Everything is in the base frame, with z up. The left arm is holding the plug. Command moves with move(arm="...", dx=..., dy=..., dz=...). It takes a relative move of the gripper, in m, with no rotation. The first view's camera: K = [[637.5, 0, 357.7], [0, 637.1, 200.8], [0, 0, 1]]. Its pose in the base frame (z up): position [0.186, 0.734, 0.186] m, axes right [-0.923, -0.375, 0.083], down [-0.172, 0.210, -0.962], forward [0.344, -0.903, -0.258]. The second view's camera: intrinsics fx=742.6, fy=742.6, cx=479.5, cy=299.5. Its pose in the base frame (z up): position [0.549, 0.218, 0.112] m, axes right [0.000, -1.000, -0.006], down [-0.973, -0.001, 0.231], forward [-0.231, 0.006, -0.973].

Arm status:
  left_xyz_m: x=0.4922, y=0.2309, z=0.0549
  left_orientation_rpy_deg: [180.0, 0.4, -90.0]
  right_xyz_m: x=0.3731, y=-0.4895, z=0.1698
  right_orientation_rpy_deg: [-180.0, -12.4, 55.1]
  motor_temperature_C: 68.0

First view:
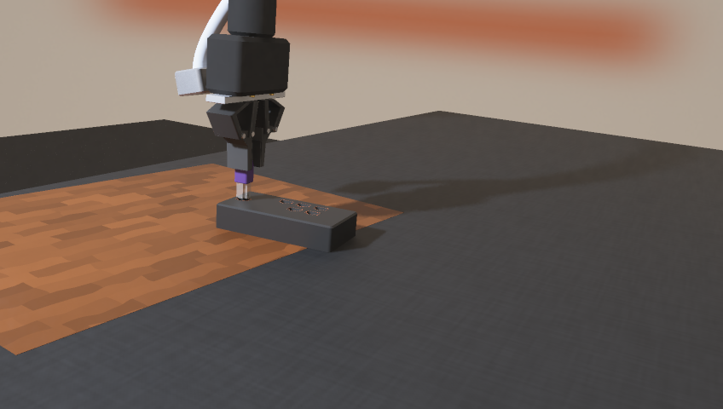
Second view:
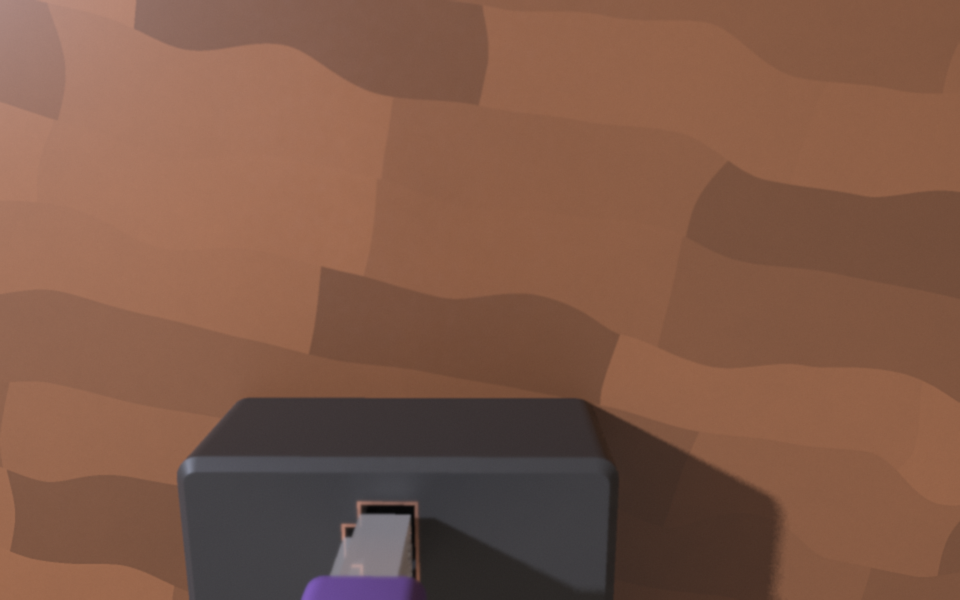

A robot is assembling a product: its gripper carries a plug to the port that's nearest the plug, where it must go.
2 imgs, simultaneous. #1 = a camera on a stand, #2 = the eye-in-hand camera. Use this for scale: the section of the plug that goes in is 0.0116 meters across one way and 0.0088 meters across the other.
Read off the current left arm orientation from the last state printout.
[180.0, 0.4, -90.0]
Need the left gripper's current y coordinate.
0.2309 m
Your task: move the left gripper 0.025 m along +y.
move(arm="left", dx=0.0000, dy=0.0250, dz=0.0000)
